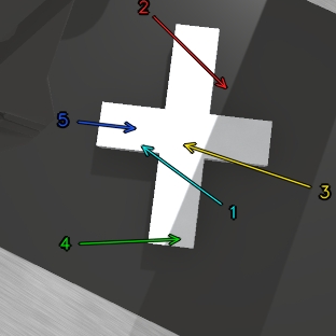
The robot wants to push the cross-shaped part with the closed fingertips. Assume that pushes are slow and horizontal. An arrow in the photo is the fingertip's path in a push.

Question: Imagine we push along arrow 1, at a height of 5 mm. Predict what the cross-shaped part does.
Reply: It slides, and turns clockwise by about 40° (seen from above).
